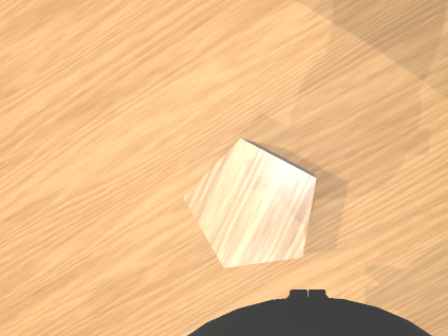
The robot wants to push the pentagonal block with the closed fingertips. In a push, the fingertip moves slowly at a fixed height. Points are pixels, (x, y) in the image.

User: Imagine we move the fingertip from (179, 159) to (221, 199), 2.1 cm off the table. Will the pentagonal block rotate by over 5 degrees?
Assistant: Yes
